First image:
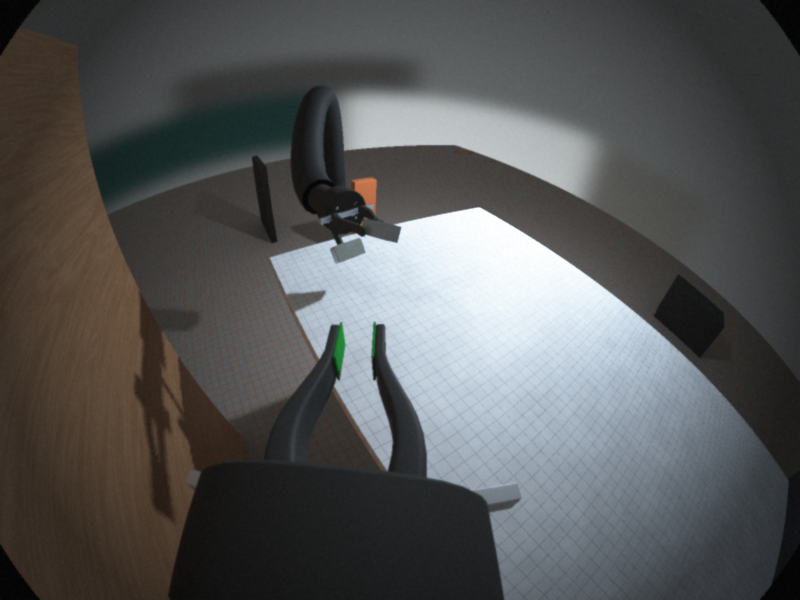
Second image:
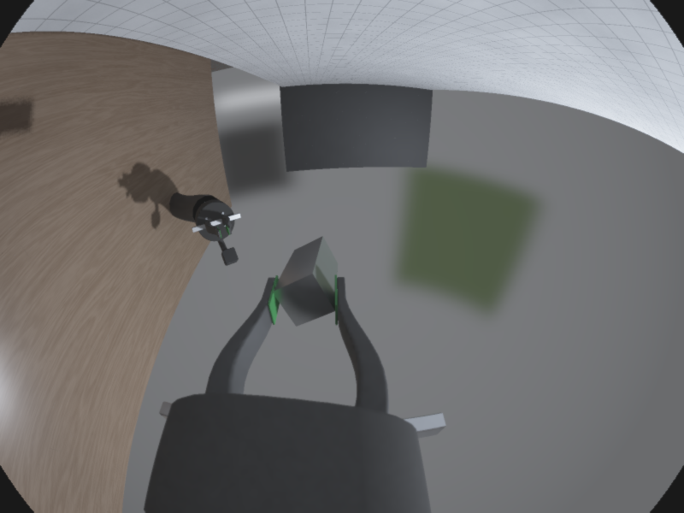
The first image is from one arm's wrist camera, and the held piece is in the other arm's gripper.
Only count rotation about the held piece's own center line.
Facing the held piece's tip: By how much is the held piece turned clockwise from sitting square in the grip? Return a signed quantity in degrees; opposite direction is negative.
26

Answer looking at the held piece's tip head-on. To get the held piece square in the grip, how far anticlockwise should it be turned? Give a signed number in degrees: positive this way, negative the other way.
26

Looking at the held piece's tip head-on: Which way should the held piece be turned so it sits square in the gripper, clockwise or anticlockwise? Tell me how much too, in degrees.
anticlockwise, 26°
